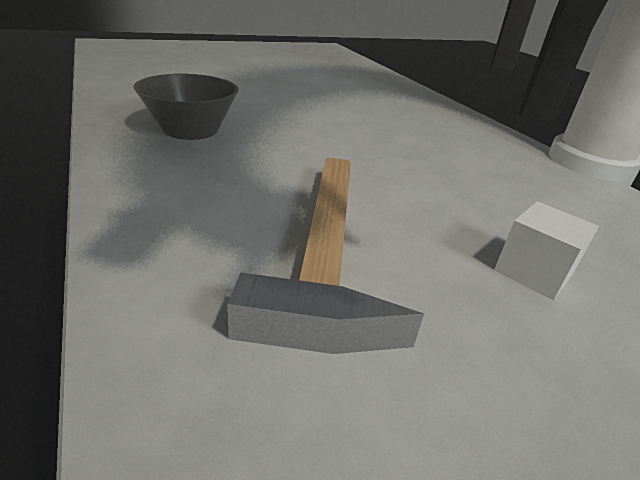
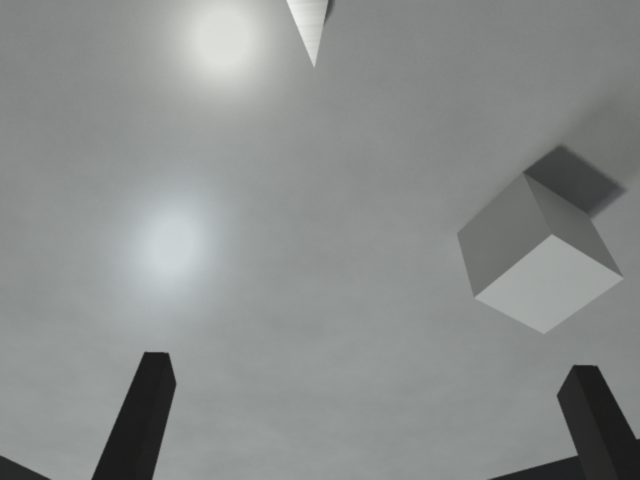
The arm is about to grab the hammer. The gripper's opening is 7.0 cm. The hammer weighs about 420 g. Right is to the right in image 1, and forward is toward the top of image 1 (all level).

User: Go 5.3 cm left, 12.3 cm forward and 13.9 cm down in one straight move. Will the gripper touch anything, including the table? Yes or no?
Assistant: Yes
